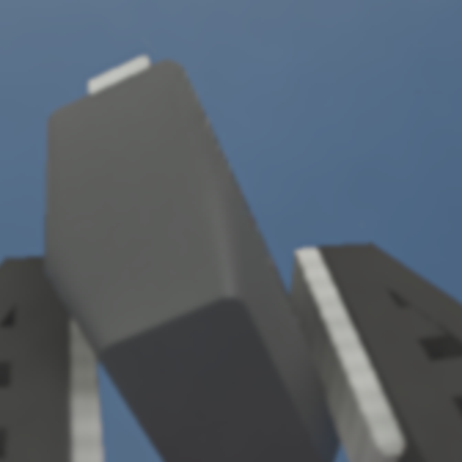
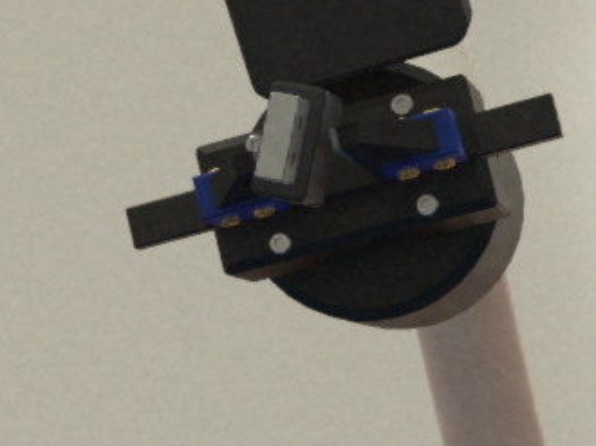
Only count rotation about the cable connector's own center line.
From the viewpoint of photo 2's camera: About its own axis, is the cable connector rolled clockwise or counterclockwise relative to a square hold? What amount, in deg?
26 degrees clockwise

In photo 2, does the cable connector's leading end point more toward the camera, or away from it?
Toward

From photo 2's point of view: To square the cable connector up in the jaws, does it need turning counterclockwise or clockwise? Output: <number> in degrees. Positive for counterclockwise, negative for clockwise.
26
